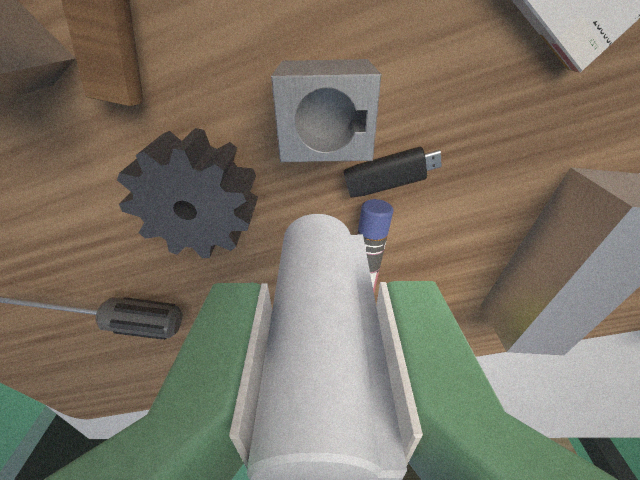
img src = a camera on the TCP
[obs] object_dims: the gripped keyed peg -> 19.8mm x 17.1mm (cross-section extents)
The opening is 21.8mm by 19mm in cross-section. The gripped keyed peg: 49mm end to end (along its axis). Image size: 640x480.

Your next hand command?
Move the gripped keyed peg 2.9 mm right and 18.9 mm closer to the camera. Then push it straight in.
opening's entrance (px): (326, 122)
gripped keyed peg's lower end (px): (317, 240)
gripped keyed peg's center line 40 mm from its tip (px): (315, 407)
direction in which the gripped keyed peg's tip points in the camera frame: [0.00, -0.62, 0.79]
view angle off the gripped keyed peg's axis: 38°
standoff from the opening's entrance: 34.9 mm
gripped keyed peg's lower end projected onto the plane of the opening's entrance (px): (318, 178)
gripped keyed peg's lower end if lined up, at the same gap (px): (328, 171)
